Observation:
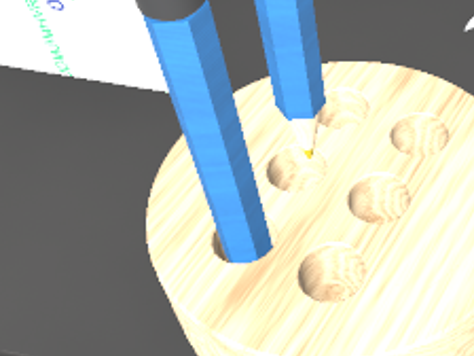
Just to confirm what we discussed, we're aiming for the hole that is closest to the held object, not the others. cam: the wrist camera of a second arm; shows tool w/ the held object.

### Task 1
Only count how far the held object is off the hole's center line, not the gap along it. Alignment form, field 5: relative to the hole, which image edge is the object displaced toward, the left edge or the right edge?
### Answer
Right edge
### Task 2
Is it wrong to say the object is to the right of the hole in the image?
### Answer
No
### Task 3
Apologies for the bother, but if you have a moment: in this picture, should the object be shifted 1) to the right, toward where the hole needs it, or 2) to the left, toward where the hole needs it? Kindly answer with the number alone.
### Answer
2
